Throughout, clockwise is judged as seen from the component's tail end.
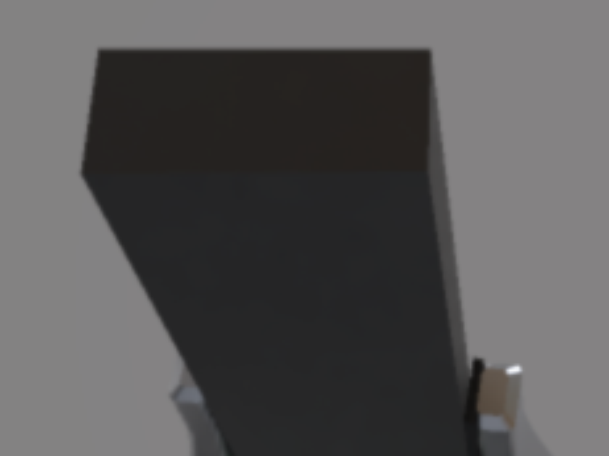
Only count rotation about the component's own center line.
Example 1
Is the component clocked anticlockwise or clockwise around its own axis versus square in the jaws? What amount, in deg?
7° clockwise
